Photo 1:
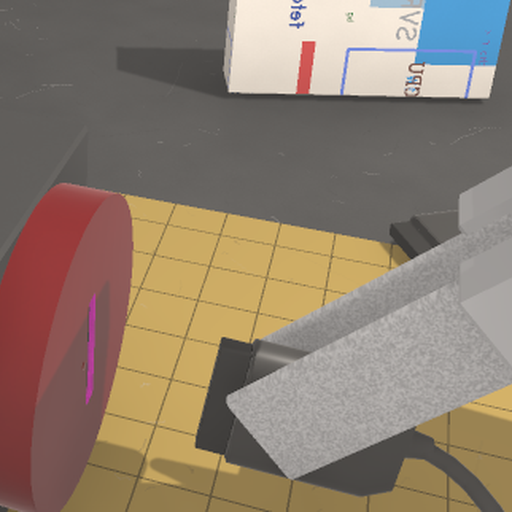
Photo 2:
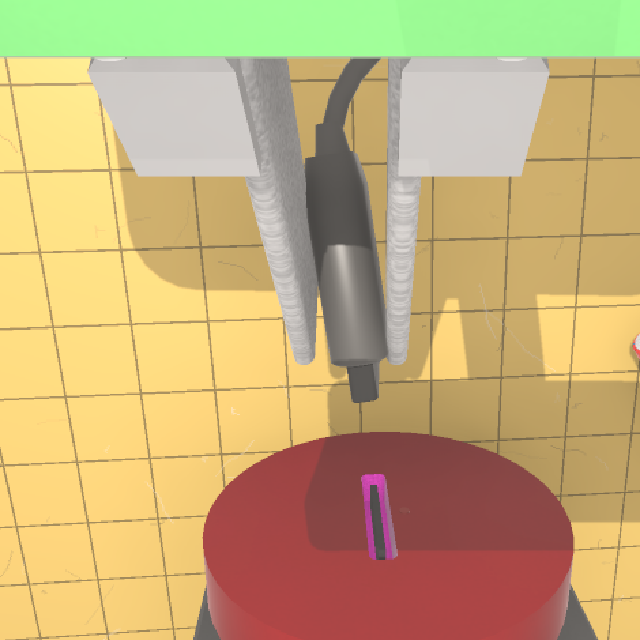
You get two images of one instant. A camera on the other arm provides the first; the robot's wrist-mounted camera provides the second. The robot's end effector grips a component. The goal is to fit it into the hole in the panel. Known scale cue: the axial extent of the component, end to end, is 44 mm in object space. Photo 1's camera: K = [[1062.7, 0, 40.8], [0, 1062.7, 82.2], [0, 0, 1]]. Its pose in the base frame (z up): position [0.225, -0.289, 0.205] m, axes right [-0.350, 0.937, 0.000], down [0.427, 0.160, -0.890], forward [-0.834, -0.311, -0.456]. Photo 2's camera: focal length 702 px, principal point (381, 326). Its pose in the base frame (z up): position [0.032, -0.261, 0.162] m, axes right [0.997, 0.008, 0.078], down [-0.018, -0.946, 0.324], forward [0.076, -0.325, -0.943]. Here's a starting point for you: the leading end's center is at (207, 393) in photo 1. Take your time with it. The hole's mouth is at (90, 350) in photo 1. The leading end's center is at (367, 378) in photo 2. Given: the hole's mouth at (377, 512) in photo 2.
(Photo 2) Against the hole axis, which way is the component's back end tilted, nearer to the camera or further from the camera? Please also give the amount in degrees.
Further, 7 deg
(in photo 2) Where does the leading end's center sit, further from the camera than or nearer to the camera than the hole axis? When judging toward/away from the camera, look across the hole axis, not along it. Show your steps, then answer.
Photo 2: leading end at (367, 378), hole at (377, 512)
Photo 1: leading end at (207, 393), hole at (90, 350)
Let g be the gap along the axis, d the offset away from photo 2's camera, and s the offset to the right in photo 2
s ≈ -2.3 mm
In photo 2 it looks 26.0 mm out along the axis: 0.83 g + 0.56 d + 0.01 s = 26.0
In photo 1 it looks 2.9 mm across the axis (down is positive): 0.78 d + 0.62 s = 2.9
Solving: g = 27.6 mm, d = 5.5 mm
So: Further
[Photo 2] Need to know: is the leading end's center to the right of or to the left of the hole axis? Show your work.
Leading end at (367, 378), hole at (377, 512)
Gap along the axis ≈ 27.6 mm
Pushed straight in, it lands at (367, 497)
Its miss has a component of 10.7 px to the left
Scale that way ≈ 4.76 px/mm
Offset = 10.7 / 4.76 = 2.2 mm
So: Left
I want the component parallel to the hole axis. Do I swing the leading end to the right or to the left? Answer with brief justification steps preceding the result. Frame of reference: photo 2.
Leading end at (367, 378)
30 mm back along its center line: (344, 230)
If it were straight, that would be at (367, 231)
The difference has a component of 23.4 px to the left
At about 5.27 px/mm, that's 23.4 / 5.27 = 4.4 mm
Its back end leans asin(4.4 / 30) = 8° that way, so its leading end points to the right
So: Left
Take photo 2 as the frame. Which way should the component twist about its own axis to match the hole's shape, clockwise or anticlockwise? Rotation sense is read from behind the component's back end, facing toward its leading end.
Anticlockwise
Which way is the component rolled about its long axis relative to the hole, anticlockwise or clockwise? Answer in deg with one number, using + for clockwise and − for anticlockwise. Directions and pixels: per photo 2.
+4
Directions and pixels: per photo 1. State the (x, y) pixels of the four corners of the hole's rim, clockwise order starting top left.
(95, 291), (92, 392), (85, 407), (88, 305)
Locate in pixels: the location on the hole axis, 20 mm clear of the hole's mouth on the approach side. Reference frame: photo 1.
(174, 371)
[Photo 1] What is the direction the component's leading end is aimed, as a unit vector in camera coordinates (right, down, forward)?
[-0.97, -0.21, 0.13]
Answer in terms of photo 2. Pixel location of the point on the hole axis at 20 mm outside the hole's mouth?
(378, 425)
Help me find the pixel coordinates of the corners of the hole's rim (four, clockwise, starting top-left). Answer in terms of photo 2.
(361, 474), (384, 473), (398, 558), (369, 560)
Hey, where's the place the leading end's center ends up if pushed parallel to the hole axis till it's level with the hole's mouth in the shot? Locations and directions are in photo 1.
(92, 363)
